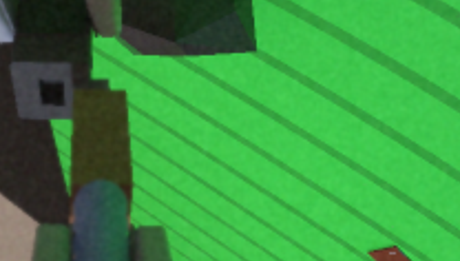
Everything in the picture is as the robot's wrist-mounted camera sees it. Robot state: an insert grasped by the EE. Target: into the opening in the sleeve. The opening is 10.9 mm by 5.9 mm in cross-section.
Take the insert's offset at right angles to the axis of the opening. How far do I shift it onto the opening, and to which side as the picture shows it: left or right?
11.0 mm to the left
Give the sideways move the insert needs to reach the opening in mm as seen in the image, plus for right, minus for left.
-11.0 mm
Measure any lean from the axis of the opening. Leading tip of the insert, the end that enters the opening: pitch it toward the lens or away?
Toward the lens
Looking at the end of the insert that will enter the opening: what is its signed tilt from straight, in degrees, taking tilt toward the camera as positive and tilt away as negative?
-19°
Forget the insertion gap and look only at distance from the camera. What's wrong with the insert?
Too close to the camera.
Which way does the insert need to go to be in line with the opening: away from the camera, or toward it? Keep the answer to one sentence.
It needs to go away from the camera.
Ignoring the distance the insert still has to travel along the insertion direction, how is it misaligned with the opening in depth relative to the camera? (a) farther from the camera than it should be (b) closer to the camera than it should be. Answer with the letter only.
b
